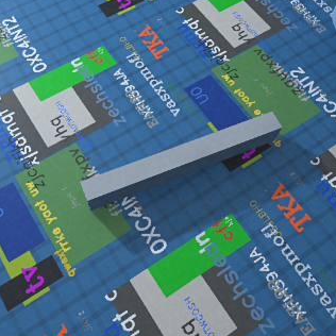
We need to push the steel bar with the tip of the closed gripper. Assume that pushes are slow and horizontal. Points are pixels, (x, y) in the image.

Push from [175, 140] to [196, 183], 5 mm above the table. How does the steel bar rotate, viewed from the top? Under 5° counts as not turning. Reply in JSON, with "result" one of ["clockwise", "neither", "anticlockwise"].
{"result": "clockwise"}
